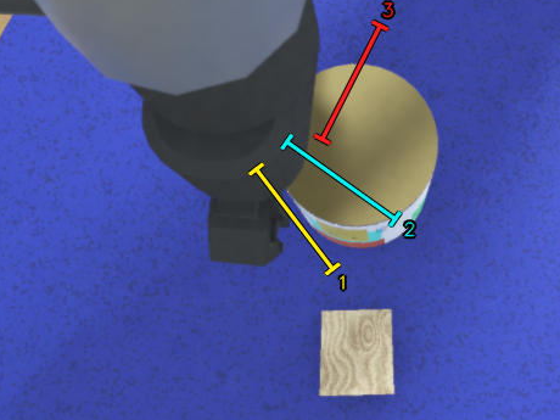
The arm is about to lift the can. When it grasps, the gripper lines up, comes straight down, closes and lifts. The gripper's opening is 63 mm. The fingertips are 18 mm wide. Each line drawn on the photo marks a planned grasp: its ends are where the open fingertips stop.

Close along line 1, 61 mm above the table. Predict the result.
It slips out as the fingers close.
